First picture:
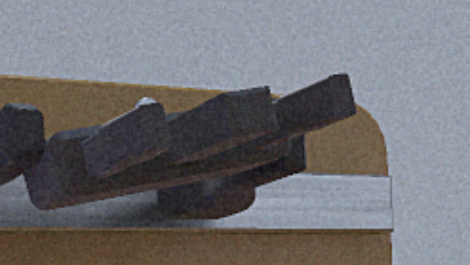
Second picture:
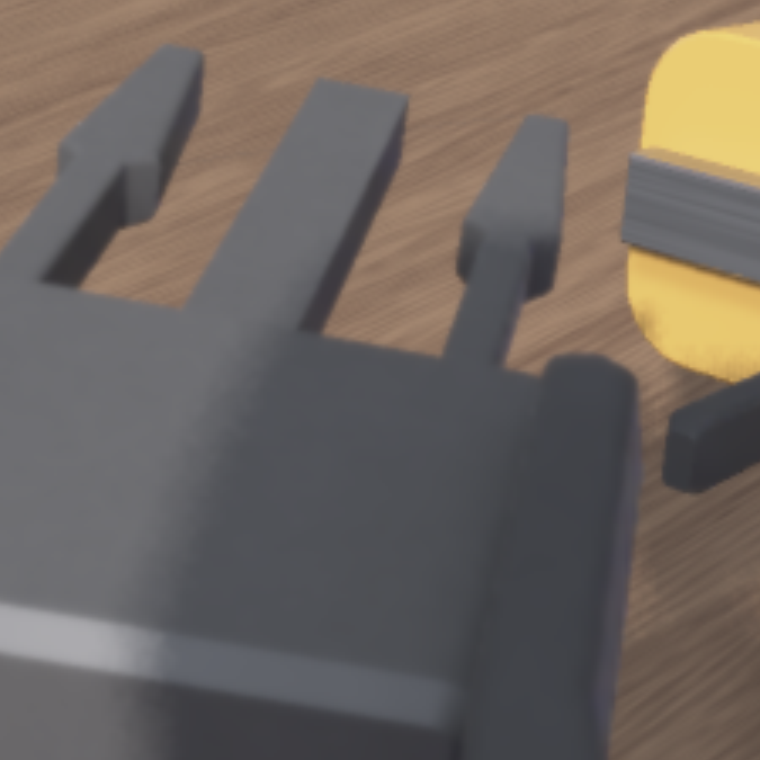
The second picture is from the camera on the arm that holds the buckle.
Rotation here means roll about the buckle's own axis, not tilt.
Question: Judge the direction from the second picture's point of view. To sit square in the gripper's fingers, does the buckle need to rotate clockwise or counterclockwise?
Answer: Counterclockwise
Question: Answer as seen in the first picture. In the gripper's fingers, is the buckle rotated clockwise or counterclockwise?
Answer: Counterclockwise
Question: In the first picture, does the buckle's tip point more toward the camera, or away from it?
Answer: Toward
